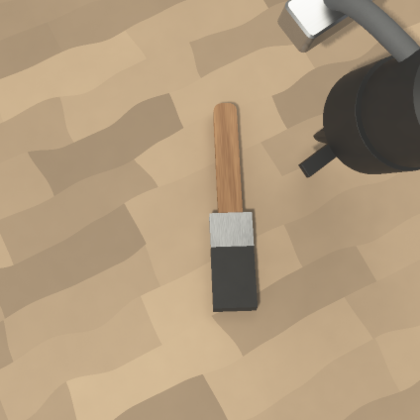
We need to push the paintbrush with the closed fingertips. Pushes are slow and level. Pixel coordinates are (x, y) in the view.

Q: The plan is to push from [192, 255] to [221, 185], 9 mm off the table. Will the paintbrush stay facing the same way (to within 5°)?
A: Yes
